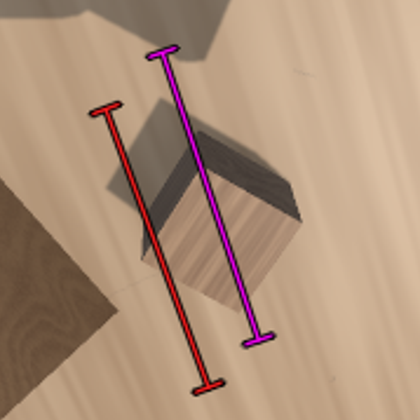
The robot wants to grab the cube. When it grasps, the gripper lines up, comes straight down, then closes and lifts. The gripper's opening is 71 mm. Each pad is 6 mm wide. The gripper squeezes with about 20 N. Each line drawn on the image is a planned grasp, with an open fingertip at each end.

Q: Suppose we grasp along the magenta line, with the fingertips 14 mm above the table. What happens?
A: It's held firmly, and lifts cleanly.
